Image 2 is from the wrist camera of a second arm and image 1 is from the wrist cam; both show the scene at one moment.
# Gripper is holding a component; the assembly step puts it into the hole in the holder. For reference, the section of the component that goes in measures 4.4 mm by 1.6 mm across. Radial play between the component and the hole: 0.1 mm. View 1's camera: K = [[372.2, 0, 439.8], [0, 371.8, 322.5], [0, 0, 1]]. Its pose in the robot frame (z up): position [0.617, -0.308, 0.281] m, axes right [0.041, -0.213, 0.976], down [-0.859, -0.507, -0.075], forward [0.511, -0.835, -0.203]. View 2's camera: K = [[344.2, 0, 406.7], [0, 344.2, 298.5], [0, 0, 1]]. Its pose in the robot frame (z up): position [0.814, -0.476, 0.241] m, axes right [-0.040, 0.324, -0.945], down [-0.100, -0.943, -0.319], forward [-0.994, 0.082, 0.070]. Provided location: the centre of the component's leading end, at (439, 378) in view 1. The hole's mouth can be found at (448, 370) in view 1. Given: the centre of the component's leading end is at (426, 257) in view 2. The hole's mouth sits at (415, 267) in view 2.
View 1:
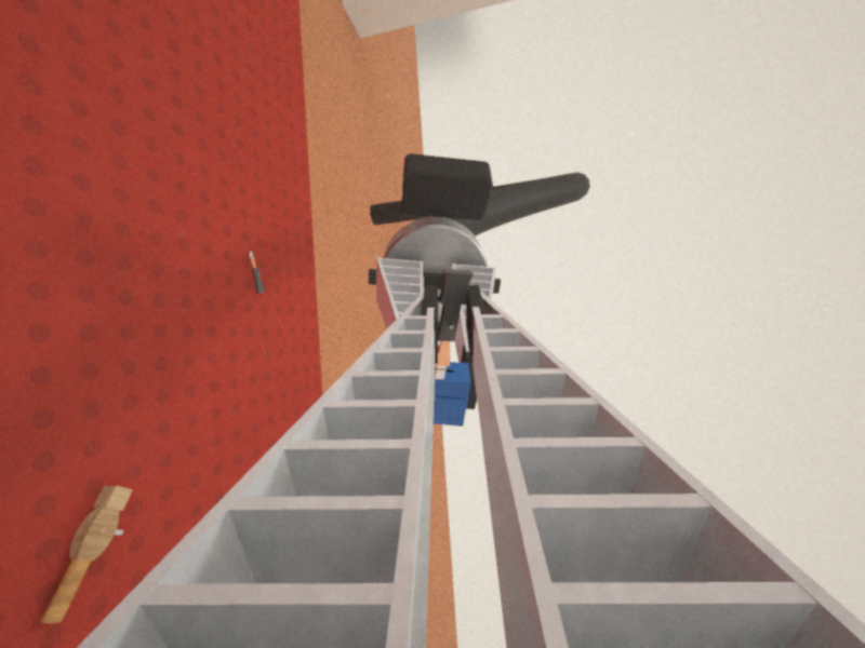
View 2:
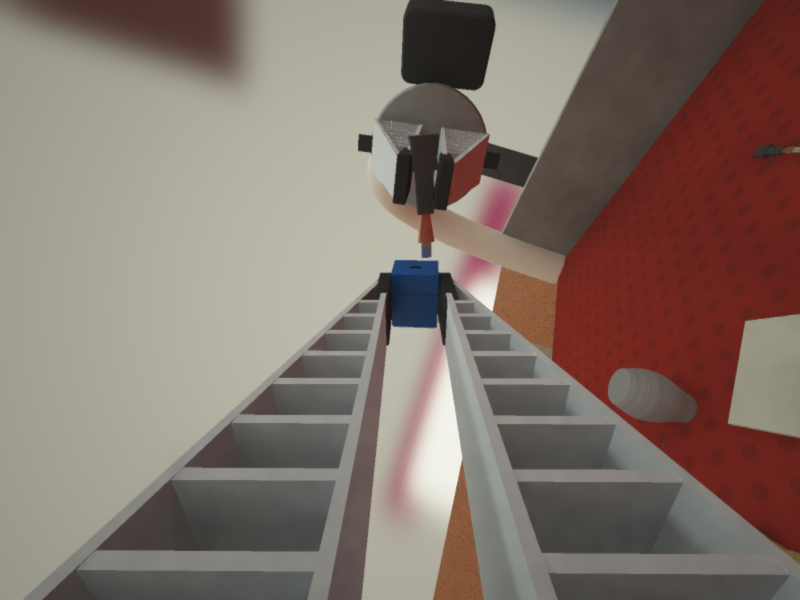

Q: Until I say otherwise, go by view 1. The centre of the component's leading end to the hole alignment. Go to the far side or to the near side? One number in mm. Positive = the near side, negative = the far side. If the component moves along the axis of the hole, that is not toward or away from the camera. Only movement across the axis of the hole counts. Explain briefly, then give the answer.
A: View 1: leading end at (439, 378), hole at (448, 370)
View 2: leading end at (426, 257), hole at (415, 267)
Let g be the gap along the axis, d the offset away from view 1's camera, and s the offset to the right in view 1
s ≈ -3.5 mm
In view 1 it looks -3.4 mm out along the axis: 0.84 g + 0.54 d + 0.01 s = -3.4
In view 2 it looks 4.1 mm out along the axis: 0.92 g - 0.38 d + 0.04 s = 4.1
Solving: g = 1.2 mm, d = -8.2 mm
So: -8.2
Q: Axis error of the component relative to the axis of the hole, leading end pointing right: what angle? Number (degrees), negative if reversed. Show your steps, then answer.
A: Leading end at (439, 378)
30 mm back along its center line: (450, 311)
If it were straight, that would be at (447, 310)
The difference has a component of 3.6 px right
At about 2.7 px/mm, that's 3.6 / 2.7 = 1.3 mm
Its back end leans asin(1.3 / 30) = 2° that way, so its leading end points left
So: -2
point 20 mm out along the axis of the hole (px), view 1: (453, 329)
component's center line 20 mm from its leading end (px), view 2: (425, 208)
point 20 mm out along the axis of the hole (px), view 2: (416, 216)
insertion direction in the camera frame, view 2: [0.01, 0.89, 0.46]
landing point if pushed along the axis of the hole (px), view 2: (426, 260)
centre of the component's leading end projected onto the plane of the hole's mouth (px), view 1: (438, 380)
